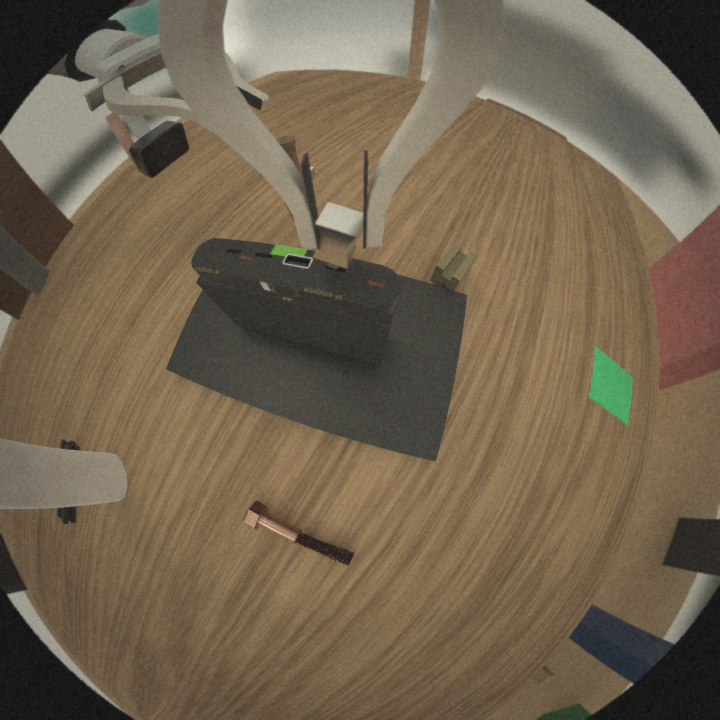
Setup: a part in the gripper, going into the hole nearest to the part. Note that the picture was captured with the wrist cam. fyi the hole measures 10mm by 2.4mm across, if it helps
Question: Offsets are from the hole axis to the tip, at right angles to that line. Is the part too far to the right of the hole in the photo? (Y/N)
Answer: N

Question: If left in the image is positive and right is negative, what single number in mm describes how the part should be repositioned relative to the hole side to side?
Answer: -1 mm

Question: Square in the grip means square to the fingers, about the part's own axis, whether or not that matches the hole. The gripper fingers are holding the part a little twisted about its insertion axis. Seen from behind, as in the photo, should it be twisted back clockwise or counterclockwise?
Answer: Counterclockwise

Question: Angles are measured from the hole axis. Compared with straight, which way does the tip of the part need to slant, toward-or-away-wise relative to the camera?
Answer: Toward the camera

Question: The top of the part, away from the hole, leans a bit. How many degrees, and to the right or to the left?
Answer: 10° to the right
